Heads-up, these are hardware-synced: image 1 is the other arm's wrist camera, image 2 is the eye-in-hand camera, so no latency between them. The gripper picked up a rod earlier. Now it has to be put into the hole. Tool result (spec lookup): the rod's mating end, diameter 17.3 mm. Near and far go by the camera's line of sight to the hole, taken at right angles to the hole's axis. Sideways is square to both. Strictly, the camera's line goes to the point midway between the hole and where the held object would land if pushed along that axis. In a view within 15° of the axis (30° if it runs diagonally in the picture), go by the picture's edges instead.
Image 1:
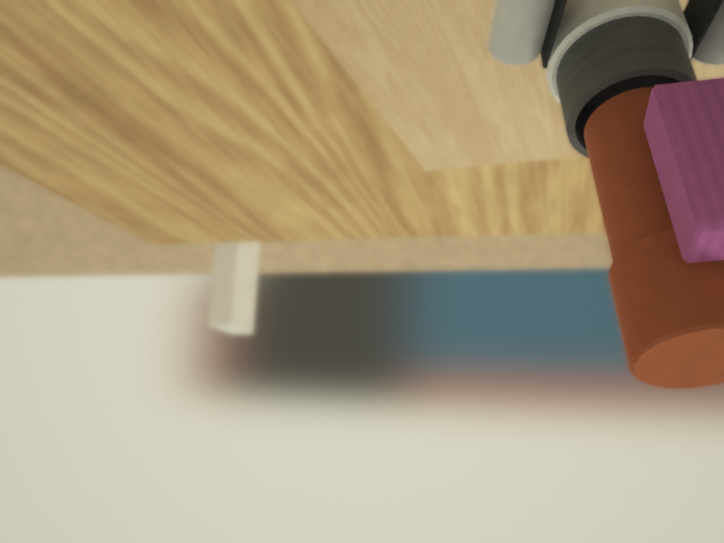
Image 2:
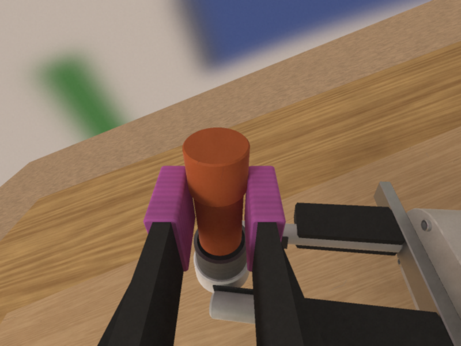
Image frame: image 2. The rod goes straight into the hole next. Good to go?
Yes. It's lined up and straight, so guide it straight in.
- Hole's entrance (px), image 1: [633, 119]
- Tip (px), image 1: [635, 125]
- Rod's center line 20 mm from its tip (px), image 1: [661, 215]
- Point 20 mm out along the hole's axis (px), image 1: [658, 209]
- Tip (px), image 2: [220, 236]
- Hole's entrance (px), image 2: [221, 238]
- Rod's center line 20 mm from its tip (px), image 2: [219, 203]
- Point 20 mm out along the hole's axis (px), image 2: [219, 206]
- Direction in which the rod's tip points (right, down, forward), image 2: [0.00, 0.75, 0.66]
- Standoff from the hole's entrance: 1 mm
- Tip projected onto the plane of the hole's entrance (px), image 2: [220, 238]
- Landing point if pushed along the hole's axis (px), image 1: [633, 119]
